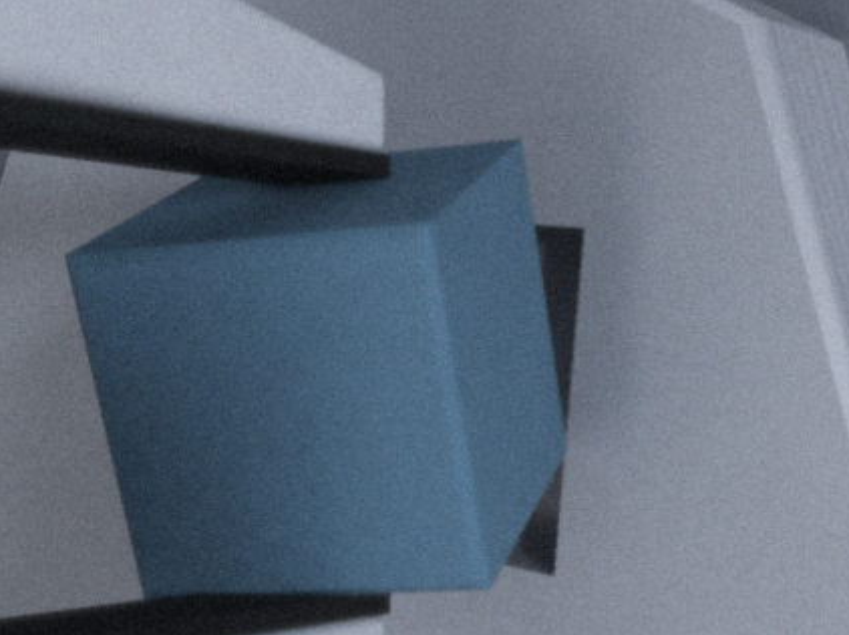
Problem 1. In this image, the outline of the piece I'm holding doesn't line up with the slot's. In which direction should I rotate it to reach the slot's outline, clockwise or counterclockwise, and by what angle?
Clockwise, 6°.
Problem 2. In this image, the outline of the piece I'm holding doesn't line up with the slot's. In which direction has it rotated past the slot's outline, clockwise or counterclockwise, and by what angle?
Counterclockwise, 6°.
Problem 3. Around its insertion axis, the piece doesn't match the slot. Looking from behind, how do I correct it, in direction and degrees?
Clockwise by 6°
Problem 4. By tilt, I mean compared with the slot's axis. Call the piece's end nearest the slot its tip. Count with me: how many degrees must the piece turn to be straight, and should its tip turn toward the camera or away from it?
24 degrees, toward the camera.
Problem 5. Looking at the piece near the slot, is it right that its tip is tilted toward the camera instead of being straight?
No
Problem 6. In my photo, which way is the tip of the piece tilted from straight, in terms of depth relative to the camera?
Away from the camera
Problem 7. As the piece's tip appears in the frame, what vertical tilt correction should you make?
Tip tilted down
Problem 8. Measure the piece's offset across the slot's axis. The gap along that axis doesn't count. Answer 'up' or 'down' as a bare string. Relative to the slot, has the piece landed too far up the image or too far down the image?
up
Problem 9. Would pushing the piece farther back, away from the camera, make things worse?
No
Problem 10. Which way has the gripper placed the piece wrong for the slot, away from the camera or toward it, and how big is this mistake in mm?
Toward the camera, 4 mm.
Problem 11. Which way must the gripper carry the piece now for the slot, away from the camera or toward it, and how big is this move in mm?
Away from the camera, 4 mm.
